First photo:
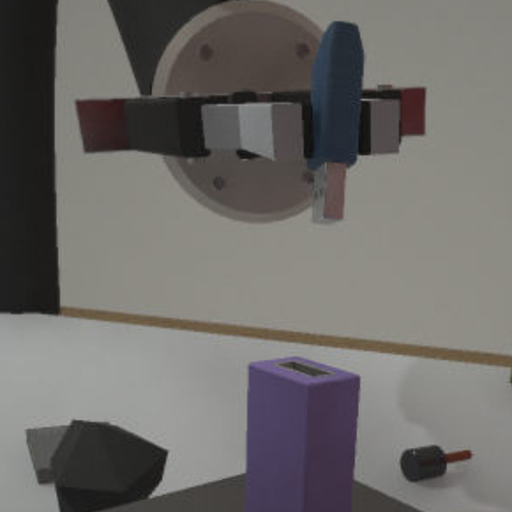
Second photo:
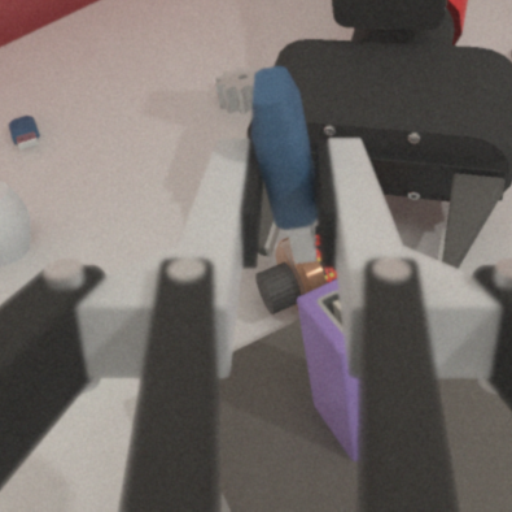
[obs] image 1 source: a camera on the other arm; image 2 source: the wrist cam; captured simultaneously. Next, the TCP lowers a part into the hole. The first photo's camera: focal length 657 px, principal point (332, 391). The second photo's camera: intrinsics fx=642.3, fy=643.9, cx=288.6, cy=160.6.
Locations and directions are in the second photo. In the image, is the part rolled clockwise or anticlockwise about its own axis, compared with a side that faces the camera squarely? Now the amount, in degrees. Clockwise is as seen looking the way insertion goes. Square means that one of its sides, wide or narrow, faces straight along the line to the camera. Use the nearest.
clockwise, 8°
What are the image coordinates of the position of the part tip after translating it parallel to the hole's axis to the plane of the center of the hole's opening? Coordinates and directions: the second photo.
(319, 344)
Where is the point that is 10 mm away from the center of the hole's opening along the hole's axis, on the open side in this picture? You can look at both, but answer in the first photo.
(305, 323)
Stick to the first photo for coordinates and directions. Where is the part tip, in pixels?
(326, 221)
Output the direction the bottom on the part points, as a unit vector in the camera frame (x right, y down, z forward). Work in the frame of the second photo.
[0.17, 0.77, 0.62]
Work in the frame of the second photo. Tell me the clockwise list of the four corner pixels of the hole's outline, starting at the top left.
(320, 301), (337, 292), (364, 322), (346, 331)
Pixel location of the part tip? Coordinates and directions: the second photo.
(305, 242)
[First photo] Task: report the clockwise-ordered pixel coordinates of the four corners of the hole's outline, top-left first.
(276, 364), (294, 361), (331, 373), (313, 376)
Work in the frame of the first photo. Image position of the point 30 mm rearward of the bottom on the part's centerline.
(336, 79)
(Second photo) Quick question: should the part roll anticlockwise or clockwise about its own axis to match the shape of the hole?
anticlockwise
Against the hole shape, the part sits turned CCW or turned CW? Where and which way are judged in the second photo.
CW
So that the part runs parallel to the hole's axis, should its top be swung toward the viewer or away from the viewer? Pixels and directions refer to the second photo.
away
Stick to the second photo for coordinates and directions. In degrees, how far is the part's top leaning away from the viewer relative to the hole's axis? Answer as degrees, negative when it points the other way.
-6
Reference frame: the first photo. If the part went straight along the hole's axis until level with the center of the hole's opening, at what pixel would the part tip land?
(319, 359)
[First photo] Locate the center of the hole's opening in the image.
(303, 368)
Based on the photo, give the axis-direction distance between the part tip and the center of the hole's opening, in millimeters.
31 mm
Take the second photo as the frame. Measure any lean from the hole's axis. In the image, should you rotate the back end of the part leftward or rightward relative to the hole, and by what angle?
Rightward, 3°
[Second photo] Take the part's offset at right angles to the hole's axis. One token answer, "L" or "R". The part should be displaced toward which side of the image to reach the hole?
R
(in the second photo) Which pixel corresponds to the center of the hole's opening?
(342, 311)
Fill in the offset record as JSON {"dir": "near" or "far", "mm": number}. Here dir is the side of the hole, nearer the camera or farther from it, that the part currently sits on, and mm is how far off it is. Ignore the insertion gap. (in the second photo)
{"dir": "near", "mm": 10}
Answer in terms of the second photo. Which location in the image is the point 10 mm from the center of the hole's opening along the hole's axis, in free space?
(338, 282)
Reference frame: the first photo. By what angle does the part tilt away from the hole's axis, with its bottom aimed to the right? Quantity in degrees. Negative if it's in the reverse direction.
-1
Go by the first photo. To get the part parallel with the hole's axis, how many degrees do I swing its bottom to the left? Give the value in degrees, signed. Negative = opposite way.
-1
